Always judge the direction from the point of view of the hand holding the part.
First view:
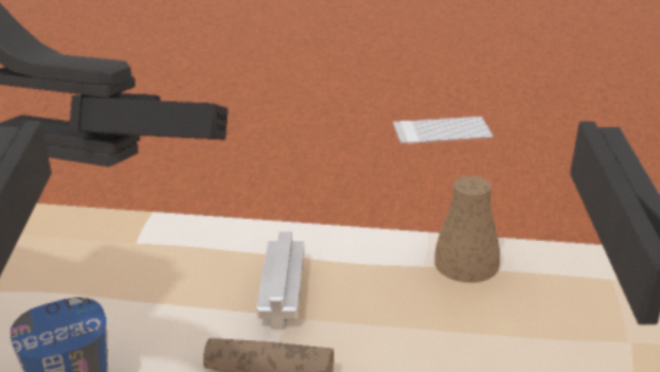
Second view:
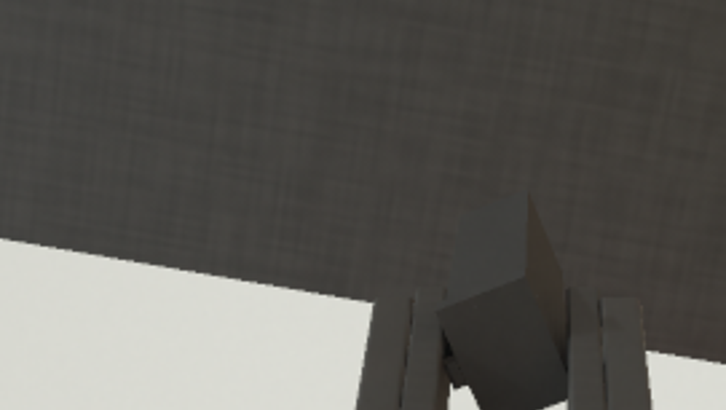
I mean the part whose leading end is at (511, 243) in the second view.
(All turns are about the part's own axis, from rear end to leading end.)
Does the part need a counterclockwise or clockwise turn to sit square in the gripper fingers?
clockwise
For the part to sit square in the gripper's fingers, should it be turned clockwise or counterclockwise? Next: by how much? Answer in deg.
clockwise, 22 degrees
